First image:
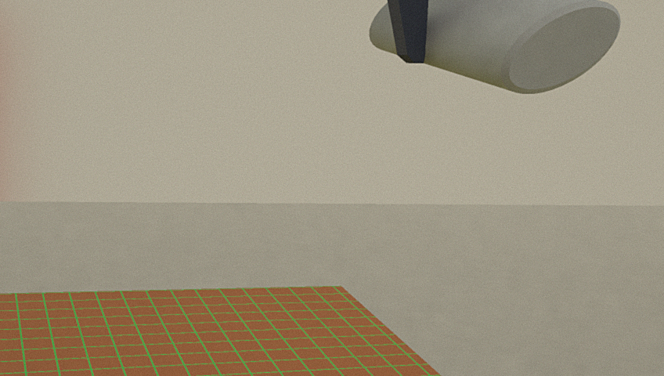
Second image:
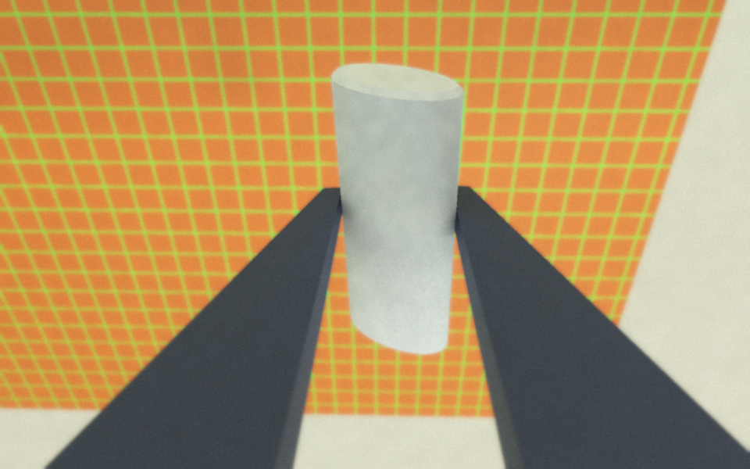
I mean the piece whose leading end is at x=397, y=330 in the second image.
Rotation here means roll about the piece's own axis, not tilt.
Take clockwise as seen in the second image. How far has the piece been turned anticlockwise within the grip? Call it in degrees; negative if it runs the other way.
-30
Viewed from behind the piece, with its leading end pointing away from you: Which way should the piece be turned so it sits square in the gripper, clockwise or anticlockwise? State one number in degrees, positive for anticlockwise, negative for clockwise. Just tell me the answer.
+30
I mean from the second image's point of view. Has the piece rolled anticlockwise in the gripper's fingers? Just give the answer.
No
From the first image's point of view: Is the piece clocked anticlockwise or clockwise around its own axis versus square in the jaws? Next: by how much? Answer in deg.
30° anticlockwise
